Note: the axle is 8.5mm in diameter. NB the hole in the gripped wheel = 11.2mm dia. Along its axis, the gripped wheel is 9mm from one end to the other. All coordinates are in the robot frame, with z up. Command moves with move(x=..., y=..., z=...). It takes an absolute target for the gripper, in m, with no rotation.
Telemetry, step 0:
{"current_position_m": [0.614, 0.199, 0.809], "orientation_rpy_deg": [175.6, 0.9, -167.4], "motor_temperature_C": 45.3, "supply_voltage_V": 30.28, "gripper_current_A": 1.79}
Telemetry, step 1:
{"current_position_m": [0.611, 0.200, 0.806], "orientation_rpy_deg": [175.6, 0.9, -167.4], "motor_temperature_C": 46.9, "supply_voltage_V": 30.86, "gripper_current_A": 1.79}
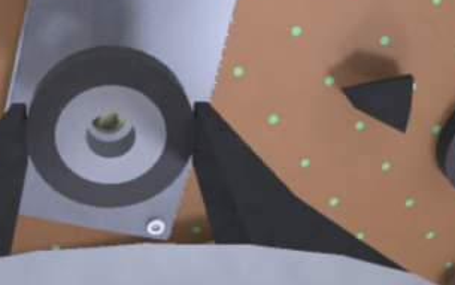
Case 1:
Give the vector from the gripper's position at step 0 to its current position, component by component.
[-0.003, 0.001, -0.003]

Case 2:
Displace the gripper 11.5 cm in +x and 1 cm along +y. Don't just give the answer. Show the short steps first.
Now at [0.611, 0.200, 0.806]
Move by [0.115, 0.010, 0.000]
x: 0.611 + 0.115 = 0.726
y: 0.200 + 0.010 = 0.210
z: 0.806 + 0.000 = 0.806
Final answer: move(x=0.726, y=0.210, z=0.806)
